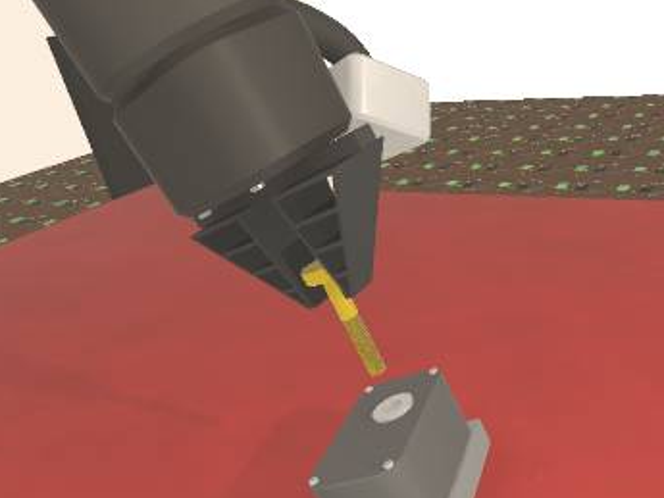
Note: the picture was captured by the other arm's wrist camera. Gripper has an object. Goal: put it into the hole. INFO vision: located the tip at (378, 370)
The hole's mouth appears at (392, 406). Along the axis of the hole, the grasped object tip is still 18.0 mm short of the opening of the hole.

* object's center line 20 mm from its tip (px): (357, 331)
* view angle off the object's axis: 67.7 deg
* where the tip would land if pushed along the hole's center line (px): (396, 403)
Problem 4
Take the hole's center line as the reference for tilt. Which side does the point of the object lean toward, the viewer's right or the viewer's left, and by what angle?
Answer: The viewer's left, 1.8°
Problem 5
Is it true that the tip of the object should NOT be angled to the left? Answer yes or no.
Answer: yes
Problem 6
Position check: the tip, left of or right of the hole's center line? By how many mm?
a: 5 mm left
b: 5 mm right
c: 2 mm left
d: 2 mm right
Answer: d
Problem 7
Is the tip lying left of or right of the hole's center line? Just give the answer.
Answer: right
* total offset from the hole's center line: 2 mm
